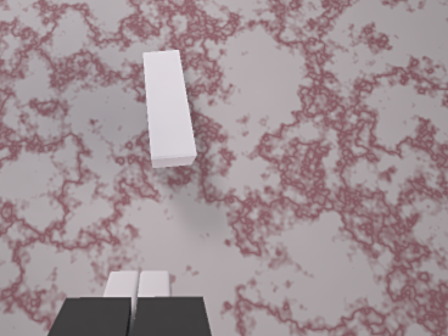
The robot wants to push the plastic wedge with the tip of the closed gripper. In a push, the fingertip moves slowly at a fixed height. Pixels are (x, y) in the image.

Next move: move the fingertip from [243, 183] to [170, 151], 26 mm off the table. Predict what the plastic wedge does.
It slides, and turns clockwise by about 30° (seen from above).

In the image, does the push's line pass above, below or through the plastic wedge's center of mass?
Below it

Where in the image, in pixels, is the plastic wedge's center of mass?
[168, 119]
